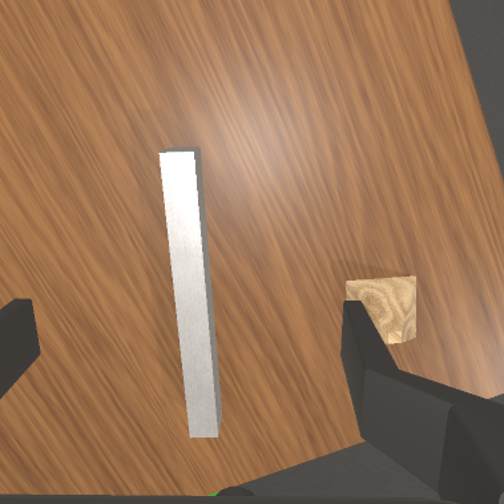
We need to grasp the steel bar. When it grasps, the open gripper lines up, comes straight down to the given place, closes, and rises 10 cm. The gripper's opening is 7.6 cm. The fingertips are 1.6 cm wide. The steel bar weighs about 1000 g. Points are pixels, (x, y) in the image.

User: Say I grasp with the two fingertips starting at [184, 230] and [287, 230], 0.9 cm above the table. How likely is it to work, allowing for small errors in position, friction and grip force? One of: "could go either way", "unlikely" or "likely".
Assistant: unlikely
